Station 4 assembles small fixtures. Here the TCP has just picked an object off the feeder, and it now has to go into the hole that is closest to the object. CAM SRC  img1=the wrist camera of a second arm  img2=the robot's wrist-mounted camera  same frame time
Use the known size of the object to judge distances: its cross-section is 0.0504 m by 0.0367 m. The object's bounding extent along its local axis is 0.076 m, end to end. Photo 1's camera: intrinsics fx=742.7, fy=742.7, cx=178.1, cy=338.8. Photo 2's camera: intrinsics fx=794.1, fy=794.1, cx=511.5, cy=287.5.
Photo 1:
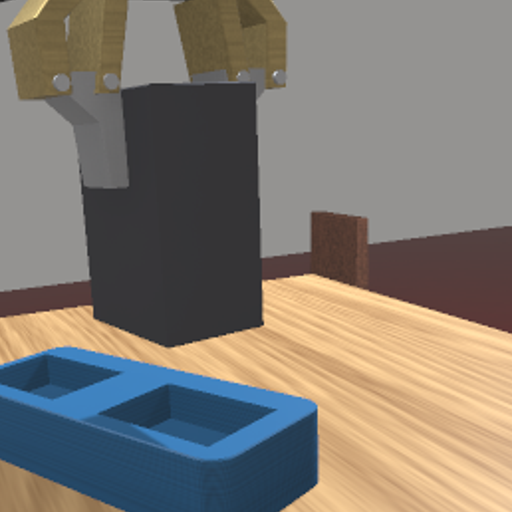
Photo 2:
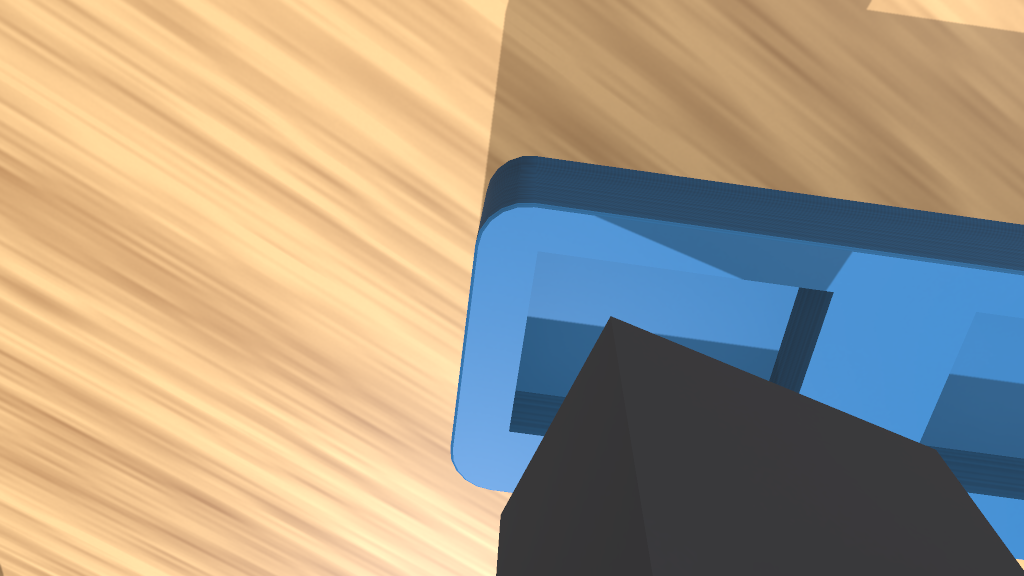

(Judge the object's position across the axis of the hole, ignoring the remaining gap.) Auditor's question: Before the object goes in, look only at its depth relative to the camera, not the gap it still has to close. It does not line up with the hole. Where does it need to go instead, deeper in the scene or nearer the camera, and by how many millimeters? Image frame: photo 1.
Nearer the camera, 1.9 mm
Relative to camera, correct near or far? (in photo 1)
Near
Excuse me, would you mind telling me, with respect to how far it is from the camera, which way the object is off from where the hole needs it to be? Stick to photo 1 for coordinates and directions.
Too far from the camera
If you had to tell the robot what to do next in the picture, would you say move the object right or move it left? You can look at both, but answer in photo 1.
I'd say move it right.
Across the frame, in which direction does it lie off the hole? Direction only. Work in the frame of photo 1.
left
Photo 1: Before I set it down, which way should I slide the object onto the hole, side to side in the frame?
Right
